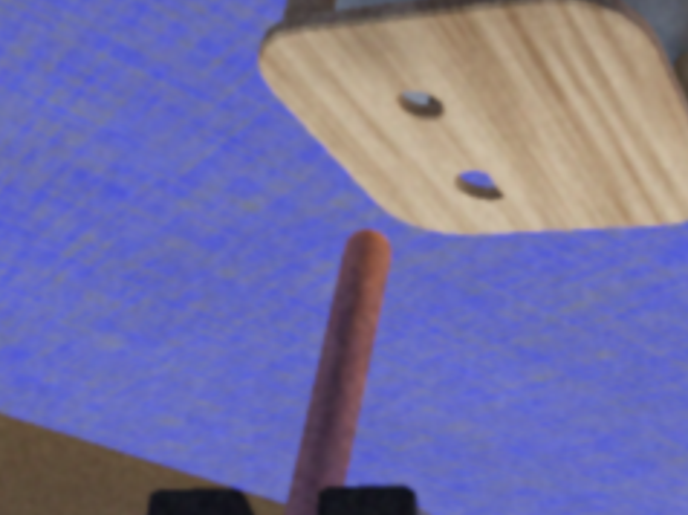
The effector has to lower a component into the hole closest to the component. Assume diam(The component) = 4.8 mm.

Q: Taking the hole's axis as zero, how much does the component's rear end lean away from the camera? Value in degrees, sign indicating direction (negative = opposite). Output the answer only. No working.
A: -13
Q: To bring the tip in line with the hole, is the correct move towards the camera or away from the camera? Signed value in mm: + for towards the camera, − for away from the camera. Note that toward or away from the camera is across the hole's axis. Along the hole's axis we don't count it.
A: -3.6
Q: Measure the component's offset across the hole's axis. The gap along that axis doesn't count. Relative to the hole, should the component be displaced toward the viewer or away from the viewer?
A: Away from the viewer
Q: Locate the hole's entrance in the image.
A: (419, 106)
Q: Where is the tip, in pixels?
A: (371, 234)
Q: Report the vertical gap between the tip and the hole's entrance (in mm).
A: 16.8
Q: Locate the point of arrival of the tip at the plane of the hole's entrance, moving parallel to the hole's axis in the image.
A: (401, 82)
